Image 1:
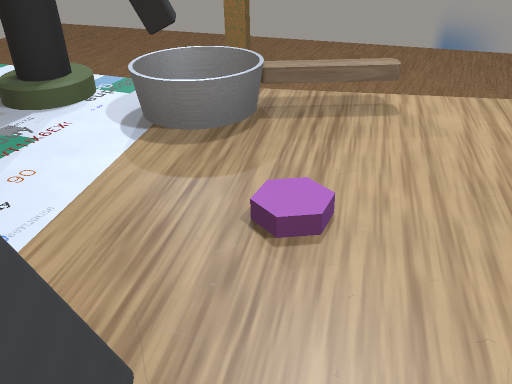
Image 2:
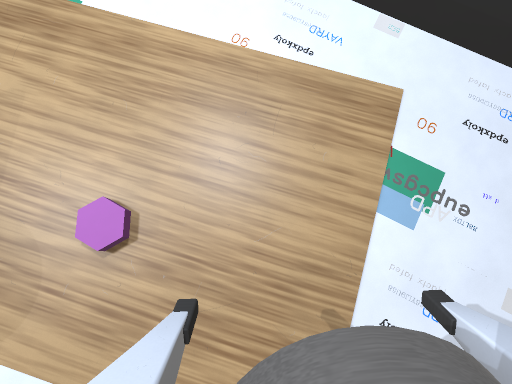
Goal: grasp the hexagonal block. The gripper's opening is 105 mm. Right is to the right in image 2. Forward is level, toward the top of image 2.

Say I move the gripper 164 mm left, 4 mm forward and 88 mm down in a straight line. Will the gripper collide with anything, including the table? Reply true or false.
false
